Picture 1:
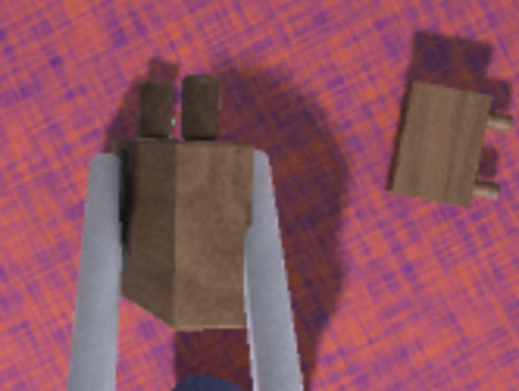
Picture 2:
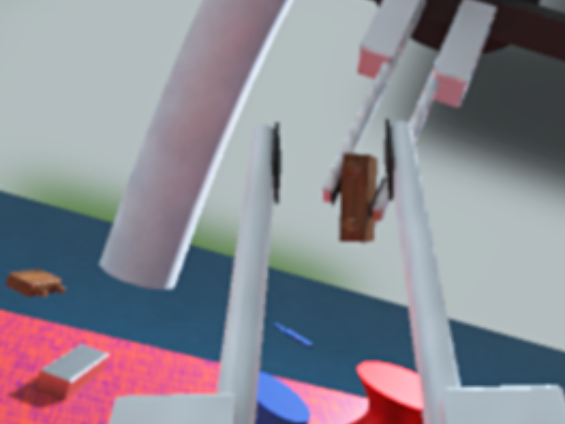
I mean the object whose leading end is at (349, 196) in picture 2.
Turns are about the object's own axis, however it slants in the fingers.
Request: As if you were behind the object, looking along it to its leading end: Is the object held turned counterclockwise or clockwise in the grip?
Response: Clockwise
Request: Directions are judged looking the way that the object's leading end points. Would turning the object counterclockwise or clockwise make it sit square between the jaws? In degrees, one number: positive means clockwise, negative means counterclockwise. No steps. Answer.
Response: -18
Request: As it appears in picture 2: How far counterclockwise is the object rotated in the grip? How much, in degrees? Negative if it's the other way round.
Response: 18
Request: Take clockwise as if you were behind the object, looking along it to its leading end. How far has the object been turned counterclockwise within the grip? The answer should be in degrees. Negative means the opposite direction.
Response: -18
